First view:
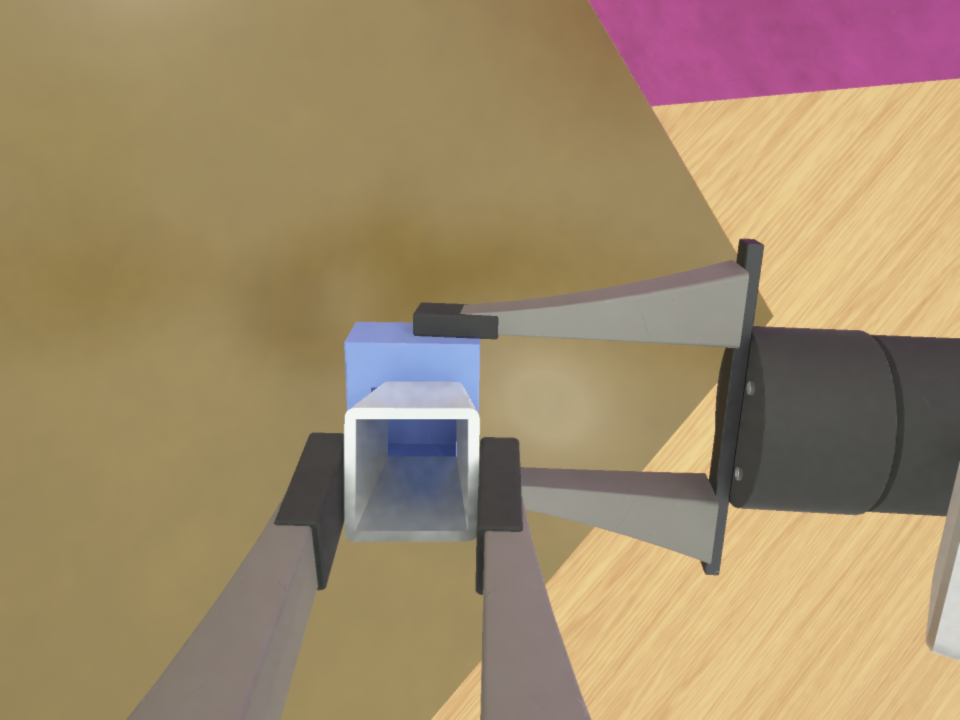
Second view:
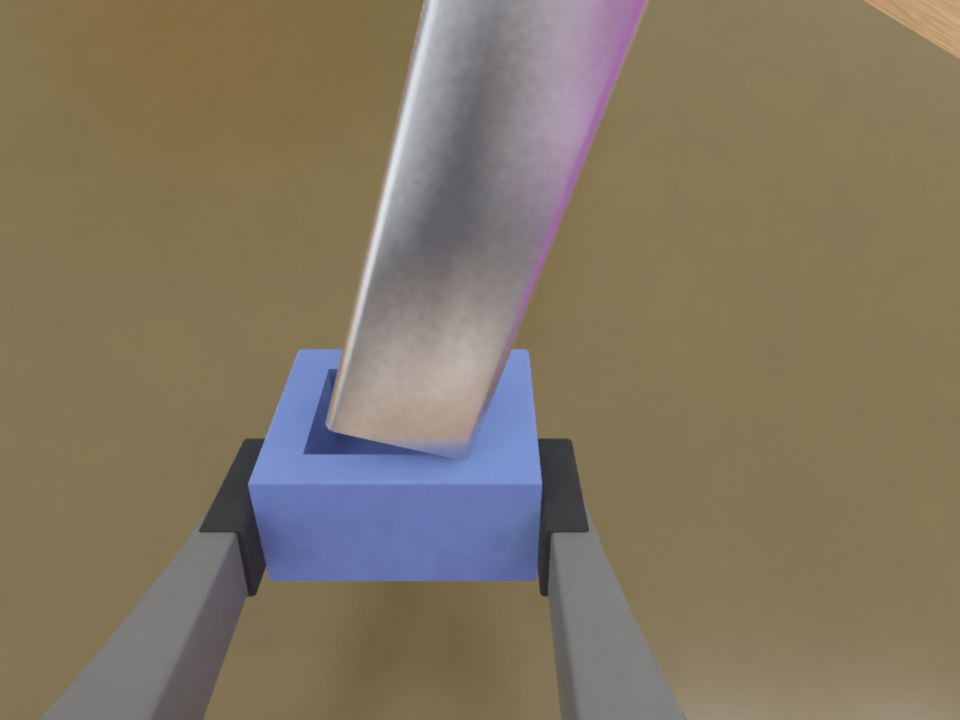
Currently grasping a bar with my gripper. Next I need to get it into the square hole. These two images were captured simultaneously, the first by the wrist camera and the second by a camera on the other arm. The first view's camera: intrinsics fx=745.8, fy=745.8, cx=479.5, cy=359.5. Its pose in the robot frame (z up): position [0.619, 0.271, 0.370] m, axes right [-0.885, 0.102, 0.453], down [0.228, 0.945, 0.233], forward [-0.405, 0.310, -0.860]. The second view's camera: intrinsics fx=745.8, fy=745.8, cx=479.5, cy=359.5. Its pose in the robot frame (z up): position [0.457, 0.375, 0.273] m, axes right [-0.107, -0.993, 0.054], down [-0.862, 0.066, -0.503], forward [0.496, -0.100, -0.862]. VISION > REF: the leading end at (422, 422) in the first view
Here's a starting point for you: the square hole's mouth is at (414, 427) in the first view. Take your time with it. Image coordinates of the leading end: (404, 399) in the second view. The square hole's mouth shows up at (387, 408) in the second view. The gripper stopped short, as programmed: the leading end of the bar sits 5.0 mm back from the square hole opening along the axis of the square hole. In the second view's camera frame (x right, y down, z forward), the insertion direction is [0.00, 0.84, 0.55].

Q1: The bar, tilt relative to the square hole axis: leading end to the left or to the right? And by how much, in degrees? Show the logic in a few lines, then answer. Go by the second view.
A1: Leading end at (404, 399)
50 mm back along its center line: (468, 190)
If it were straight, that would be at (389, 174)
The difference has a component of 77.3 px to the right
At about 5.57 px/mm, that's 77.3 / 5.57 = 13.9 mm
Its back end leans asin(13.9 / 50) = 16° that way, so its leading end points to the left
=> left, 16°
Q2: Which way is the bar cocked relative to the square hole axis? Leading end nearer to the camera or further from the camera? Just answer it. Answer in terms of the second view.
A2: further
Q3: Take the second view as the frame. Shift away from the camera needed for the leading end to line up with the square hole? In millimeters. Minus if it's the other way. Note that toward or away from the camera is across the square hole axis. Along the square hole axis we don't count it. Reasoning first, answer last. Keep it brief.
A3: The second view: leading end at (404, 399), square hole at (387, 408)
The first view: leading end at (422, 422), square hole at (414, 427)
Let g be the gap along the axis, d the offset away from the second view's camera, and s the offset to the right in the second view
s ≈ 3.9 mm
In the second view it looks 1.6 mm out along the axis: 0.8 g + 0.6 d - 0.01 s = 1.6
In the first view it looks 2.6 mm across the axis (right is positive): -0.95 d - 0.32 s = 2.6
Solving: g = 5.1 mm, d = -4.1 mm
=> +4.1
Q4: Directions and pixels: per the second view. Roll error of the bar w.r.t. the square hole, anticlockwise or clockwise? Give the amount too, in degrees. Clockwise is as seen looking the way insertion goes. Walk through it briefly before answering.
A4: Across its leading end, its midline runs from (336, 383) to (471, 414)
Matched to the square hole, that would run from (336, 383) to (471, 414)
So it's rolled about 0°
=> 0°
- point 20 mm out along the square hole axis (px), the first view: (409, 450)
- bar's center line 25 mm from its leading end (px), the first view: (420, 430)
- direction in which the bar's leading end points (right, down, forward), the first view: [-0.06, -0.03, 1.00]
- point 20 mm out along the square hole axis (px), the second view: (381, 331)
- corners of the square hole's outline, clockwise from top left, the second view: (328, 368), (459, 368), (456, 454), (302, 454)
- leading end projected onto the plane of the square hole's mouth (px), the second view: (405, 417)
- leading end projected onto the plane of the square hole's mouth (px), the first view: (423, 417)
